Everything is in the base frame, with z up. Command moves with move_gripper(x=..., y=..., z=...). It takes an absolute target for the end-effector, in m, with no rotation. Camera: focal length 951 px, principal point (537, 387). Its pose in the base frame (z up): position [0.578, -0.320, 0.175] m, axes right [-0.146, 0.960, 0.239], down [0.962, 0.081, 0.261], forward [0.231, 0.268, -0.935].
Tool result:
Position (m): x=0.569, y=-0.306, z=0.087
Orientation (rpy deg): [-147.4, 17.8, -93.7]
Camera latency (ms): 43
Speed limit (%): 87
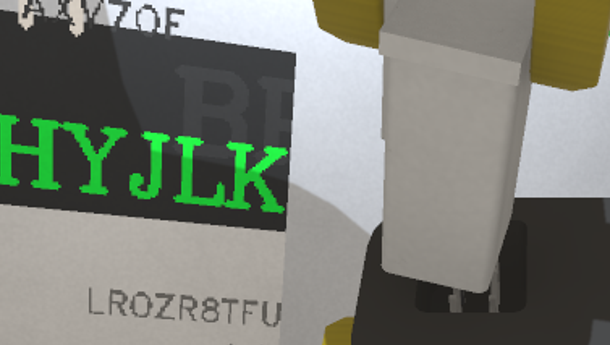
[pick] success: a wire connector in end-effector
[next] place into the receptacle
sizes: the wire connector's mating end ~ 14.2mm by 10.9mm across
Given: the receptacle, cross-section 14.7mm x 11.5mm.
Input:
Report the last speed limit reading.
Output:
87%
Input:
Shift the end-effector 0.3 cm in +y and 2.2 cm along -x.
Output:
move_gripper(x=0.547, y=-0.303, z=0.087)
